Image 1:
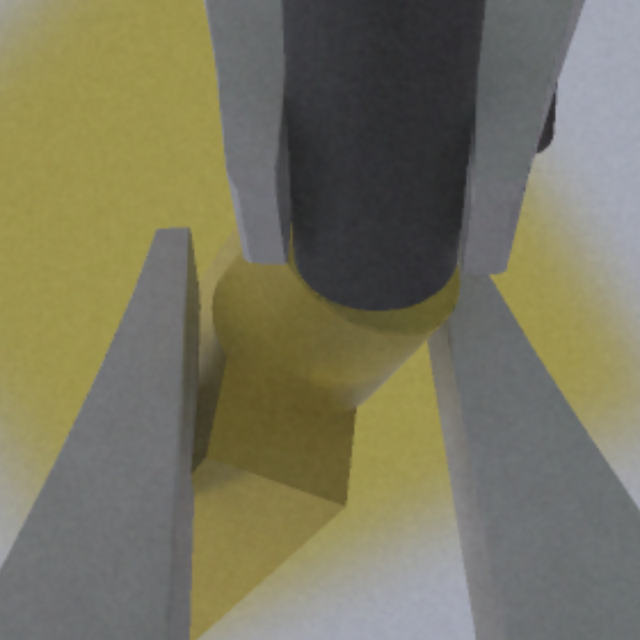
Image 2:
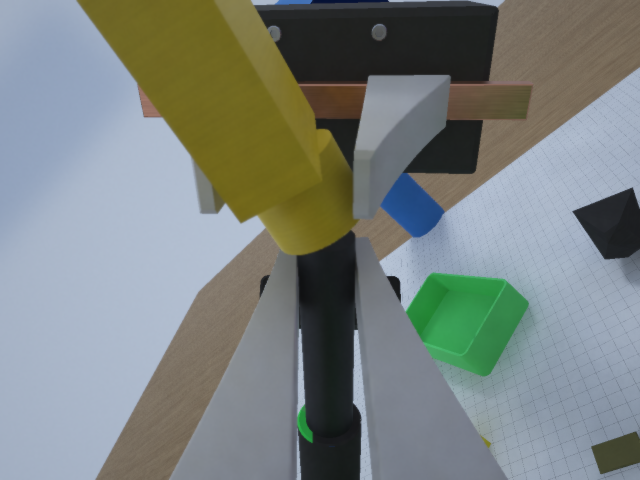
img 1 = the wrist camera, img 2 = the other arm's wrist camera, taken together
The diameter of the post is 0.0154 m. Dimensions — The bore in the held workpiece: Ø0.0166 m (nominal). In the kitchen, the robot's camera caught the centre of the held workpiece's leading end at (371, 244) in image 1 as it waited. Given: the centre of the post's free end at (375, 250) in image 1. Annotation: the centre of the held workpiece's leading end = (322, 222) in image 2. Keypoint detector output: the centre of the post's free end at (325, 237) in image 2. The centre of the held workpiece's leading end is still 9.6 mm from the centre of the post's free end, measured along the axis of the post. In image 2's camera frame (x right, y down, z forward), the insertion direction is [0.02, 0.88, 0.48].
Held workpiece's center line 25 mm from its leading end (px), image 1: (274, 362)
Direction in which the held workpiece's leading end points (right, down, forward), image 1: [0.44, -0.56, -0.70]
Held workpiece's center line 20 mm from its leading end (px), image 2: (276, 148)
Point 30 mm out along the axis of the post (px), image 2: (323, 120)
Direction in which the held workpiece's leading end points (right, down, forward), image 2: [0.48, 0.75, 0.46]
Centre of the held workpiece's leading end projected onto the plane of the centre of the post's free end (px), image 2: (323, 258)
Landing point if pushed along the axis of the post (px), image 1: (372, 175)

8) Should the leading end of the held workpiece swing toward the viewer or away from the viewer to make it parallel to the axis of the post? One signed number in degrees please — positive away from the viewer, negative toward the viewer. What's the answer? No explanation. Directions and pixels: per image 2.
-3

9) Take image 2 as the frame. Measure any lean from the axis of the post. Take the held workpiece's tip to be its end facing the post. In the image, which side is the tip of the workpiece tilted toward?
Right

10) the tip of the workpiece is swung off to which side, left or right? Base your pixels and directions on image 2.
right

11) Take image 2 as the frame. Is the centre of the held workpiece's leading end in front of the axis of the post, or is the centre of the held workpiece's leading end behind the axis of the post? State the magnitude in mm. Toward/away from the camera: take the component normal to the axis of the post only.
10.6 mm in front

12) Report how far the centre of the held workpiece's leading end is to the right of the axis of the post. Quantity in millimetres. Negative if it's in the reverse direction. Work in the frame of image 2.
-0.7

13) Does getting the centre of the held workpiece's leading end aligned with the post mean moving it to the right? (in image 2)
Yes

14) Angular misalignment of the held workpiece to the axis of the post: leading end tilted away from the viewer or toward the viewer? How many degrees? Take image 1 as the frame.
4° toward

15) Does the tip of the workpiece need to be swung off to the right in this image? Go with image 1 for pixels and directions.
No.

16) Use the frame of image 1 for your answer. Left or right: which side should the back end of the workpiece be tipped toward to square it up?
Right

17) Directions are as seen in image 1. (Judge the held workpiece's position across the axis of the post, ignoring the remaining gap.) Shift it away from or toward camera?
Toward

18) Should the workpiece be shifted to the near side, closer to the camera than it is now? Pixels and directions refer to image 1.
Yes
